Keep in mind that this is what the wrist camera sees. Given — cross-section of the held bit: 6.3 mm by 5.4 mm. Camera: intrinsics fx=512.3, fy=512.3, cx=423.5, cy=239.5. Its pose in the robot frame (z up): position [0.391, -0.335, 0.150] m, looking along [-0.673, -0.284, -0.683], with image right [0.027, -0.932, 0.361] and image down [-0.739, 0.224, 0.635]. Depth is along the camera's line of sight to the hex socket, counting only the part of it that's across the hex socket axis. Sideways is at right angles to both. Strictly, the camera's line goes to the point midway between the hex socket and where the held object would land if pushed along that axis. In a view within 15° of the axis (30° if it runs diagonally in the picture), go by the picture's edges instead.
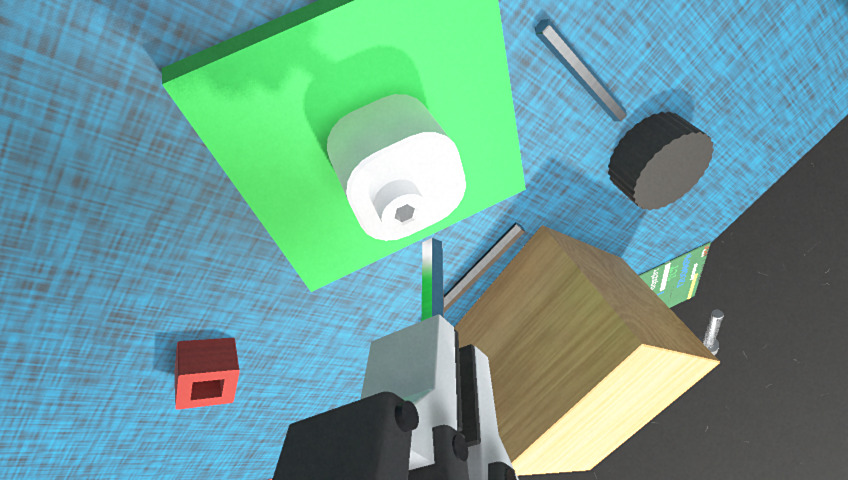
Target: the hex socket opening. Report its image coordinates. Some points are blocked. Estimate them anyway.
x=405, y=214
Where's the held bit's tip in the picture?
x=432, y=244
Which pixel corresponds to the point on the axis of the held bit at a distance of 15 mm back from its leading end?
x=432, y=286
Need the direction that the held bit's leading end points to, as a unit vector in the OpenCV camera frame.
[0.01, -0.71, 0.70]
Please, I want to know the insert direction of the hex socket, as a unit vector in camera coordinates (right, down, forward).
[-0.36, -0.64, 0.68]
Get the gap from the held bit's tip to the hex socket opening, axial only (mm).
10 mm
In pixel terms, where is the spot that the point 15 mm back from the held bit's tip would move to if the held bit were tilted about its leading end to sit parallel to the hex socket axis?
x=454, y=281
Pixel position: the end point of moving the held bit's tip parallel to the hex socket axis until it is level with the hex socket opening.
x=419, y=222
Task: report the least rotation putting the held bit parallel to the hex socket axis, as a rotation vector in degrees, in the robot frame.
[22, 3, 0]
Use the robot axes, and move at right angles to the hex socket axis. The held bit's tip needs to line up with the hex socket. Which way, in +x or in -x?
+x
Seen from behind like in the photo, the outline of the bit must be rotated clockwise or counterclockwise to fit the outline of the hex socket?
clockwise
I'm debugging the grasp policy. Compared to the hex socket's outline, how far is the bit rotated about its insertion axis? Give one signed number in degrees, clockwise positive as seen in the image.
-20°
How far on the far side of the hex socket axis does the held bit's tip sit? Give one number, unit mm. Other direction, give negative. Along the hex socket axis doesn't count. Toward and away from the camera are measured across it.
6
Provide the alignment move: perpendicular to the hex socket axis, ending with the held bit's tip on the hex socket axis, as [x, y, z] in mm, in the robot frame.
[4.2, 4.6, 0.0]
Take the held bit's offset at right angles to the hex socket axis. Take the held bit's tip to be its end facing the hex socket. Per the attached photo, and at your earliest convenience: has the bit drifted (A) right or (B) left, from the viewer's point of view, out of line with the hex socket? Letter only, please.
A
